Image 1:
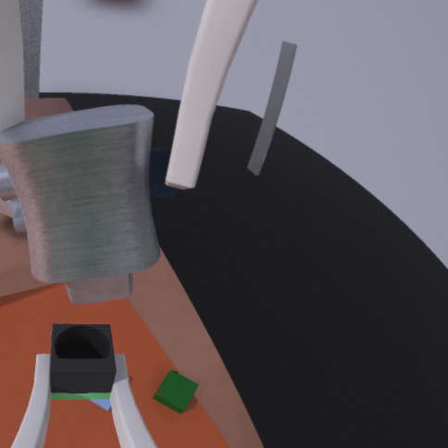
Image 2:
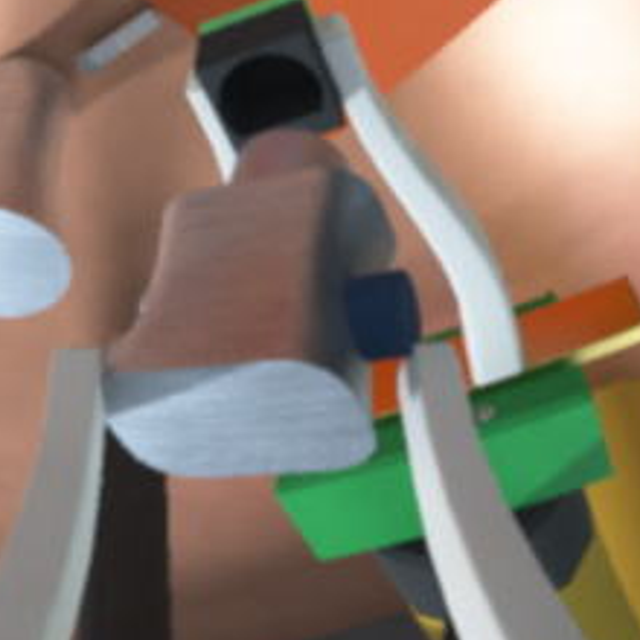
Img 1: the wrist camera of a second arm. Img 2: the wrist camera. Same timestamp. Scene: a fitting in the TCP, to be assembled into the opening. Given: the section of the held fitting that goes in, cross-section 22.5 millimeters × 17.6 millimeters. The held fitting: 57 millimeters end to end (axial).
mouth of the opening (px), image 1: [82, 346]
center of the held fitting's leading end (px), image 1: [100, 289]
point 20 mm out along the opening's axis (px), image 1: [85, 312]
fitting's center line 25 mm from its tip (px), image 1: [90, 227]
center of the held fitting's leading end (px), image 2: [294, 174]
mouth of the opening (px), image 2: [270, 100]
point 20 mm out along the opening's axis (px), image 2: [270, 150]
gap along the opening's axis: 31.5 mm
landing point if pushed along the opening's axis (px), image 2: [291, 92]
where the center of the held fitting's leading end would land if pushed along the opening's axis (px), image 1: [94, 345]

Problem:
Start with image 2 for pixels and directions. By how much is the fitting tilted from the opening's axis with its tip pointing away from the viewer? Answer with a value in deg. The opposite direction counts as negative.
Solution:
-6.0

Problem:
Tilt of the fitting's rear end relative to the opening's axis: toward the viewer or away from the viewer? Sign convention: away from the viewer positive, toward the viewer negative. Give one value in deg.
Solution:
+6.0

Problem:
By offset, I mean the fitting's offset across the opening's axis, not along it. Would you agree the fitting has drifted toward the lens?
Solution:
Yes

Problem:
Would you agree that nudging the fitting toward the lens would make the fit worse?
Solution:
Yes

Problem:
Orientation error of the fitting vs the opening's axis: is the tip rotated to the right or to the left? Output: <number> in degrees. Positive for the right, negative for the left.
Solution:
+10.1

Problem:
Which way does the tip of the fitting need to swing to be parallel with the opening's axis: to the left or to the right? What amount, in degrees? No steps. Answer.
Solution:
10.1 degrees left
